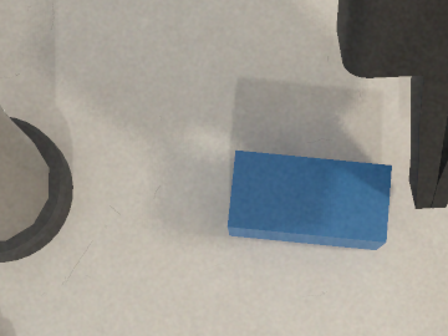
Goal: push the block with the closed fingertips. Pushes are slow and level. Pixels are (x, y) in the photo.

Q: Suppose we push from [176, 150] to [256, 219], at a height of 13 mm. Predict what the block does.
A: It slides, and turns counterclockwise by about 10° (seen from above).
